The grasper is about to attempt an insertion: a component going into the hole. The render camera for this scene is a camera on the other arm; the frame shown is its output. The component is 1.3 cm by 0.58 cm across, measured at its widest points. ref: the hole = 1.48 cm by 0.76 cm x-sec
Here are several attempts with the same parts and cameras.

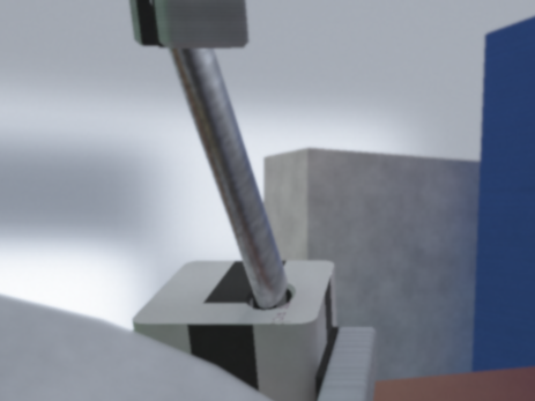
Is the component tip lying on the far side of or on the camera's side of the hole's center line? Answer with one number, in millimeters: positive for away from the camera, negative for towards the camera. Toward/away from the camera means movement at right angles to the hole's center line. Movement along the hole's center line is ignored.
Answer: -1.6
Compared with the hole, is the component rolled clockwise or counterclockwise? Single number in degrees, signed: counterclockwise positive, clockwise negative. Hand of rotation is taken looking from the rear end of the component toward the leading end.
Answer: -1
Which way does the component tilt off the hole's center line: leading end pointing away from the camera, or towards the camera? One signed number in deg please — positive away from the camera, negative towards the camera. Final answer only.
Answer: +11

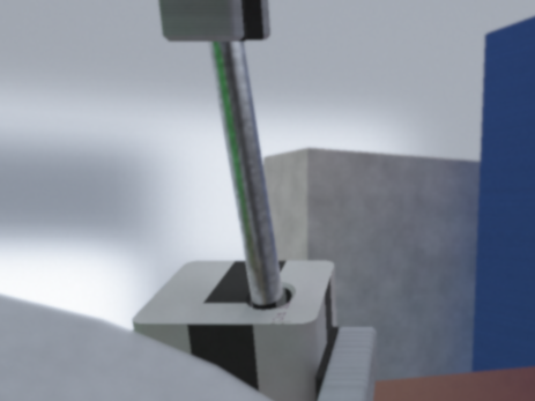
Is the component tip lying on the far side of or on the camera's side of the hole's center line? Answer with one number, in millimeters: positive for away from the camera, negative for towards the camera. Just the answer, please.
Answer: -2.7
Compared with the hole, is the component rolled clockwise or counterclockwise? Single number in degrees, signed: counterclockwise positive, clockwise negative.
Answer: +7
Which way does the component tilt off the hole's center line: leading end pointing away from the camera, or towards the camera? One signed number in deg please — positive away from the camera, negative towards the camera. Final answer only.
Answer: -6
